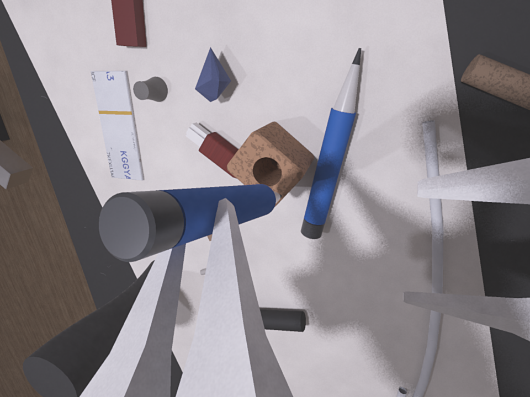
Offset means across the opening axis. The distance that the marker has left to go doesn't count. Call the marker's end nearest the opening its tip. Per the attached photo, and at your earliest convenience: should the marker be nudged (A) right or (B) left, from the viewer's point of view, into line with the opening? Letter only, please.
B
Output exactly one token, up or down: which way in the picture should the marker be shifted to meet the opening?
up
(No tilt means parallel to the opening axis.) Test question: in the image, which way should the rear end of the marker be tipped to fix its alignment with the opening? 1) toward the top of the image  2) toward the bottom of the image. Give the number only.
2
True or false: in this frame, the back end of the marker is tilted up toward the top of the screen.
True
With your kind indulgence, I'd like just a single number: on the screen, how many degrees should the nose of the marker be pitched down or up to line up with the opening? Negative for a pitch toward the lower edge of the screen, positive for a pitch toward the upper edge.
+16.9°
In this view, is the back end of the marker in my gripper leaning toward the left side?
Yes
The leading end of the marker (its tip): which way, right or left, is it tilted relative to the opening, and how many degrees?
Right, 2.7°
